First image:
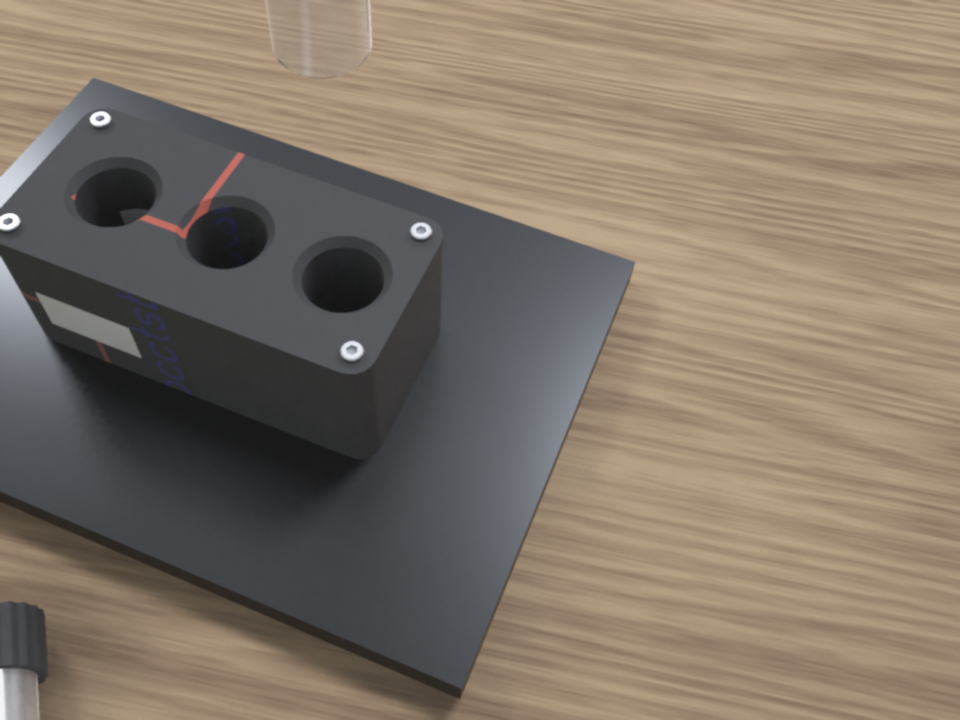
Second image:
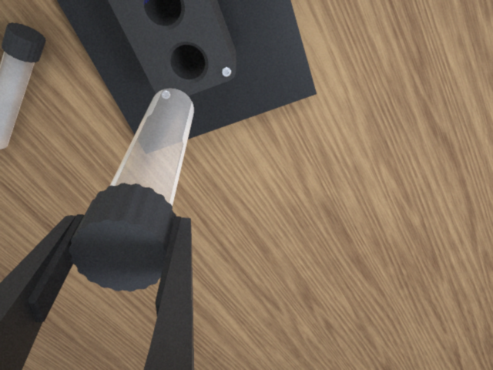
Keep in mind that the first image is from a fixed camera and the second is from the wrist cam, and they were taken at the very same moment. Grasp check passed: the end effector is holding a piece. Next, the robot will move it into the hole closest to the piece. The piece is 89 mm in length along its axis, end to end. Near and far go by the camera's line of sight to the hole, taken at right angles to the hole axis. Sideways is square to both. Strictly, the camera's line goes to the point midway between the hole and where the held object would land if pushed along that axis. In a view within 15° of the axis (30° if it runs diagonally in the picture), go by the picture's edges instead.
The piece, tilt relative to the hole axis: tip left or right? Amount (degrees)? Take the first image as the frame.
0.3° left

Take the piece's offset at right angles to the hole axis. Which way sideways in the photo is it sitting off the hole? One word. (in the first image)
right

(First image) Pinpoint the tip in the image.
(322, 48)

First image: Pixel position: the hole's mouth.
(342, 274)

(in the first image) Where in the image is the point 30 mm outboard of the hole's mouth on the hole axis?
(333, 186)

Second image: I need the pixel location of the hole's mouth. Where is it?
(187, 63)

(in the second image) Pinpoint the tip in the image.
(172, 108)

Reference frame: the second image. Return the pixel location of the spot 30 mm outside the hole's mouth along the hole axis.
(181, 80)

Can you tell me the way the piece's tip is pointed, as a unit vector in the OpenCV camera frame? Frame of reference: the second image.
[-0.02, -0.55, 0.84]

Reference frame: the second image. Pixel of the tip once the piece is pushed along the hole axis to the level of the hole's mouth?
(189, 64)

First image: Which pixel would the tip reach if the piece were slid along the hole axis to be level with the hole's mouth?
(346, 273)
